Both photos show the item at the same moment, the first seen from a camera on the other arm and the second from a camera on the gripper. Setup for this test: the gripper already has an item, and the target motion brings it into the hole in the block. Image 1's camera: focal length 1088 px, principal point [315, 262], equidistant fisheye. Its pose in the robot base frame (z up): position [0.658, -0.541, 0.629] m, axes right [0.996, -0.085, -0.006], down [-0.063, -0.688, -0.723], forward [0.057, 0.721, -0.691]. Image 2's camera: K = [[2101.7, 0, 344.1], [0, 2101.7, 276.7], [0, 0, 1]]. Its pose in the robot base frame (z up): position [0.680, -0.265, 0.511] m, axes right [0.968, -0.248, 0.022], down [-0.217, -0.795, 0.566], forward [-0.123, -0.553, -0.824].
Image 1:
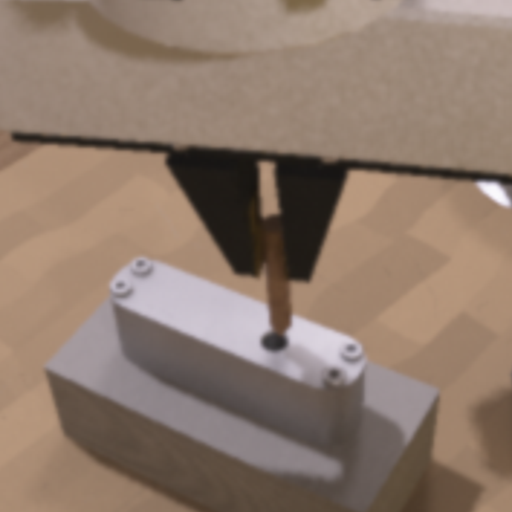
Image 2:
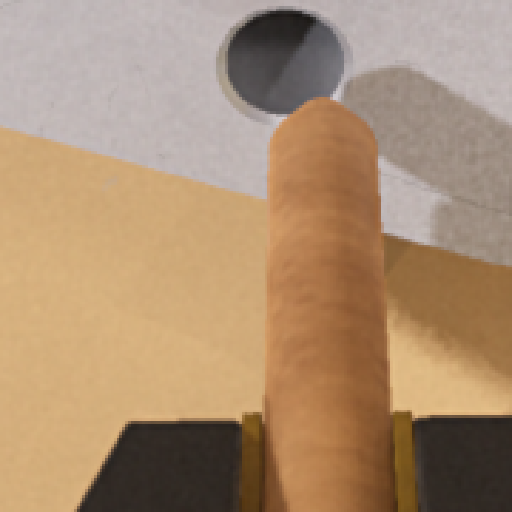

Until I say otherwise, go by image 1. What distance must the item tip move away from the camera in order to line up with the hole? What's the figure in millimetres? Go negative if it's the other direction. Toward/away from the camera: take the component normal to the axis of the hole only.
1.0
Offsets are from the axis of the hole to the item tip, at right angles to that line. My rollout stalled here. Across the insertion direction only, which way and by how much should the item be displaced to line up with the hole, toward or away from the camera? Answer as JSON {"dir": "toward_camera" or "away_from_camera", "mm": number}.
{"dir": "away_from_camera", "mm": 1.0}
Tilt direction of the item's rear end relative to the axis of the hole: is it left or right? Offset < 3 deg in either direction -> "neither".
neither
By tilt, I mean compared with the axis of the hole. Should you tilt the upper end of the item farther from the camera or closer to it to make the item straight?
farther
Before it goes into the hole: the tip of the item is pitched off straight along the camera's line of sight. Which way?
Away from the lens
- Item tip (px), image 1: [281, 331]
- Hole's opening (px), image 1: [274, 341]
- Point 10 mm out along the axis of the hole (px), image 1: [273, 317]
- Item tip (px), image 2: [322, 114]
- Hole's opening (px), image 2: [285, 67]
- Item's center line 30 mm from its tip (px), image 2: [328, 447]
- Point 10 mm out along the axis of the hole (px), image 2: [284, 148]
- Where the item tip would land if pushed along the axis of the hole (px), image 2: [321, 74]
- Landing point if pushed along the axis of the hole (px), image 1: [282, 343]
